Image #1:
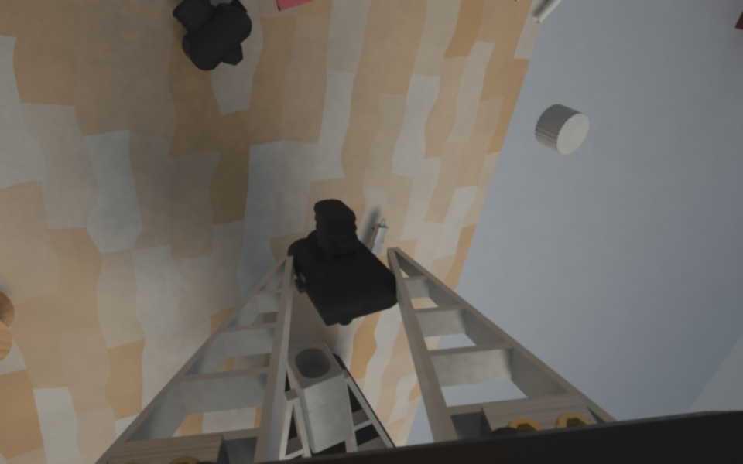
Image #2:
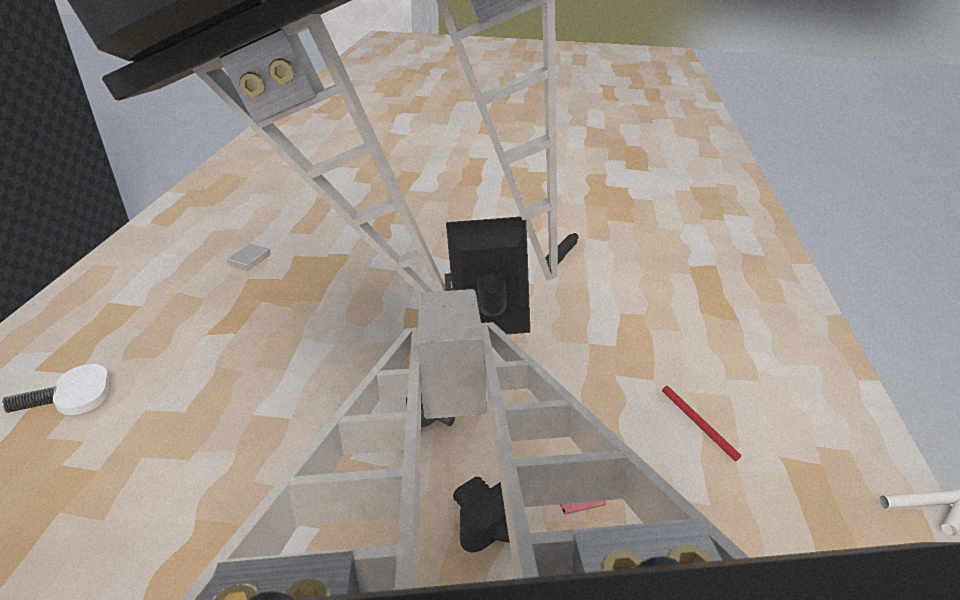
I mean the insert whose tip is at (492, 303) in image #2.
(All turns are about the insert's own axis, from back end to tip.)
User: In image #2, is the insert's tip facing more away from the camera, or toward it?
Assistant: toward

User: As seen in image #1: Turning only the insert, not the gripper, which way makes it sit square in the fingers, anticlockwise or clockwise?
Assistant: clockwise

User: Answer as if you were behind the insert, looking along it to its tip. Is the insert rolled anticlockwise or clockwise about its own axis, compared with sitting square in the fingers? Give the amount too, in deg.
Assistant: 18.1° anticlockwise

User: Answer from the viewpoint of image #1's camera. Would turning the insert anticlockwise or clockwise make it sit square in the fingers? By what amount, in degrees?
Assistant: 18.1° clockwise

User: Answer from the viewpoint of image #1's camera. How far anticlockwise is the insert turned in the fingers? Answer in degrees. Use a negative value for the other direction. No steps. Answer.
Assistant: 18.1

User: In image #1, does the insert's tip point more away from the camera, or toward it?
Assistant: away
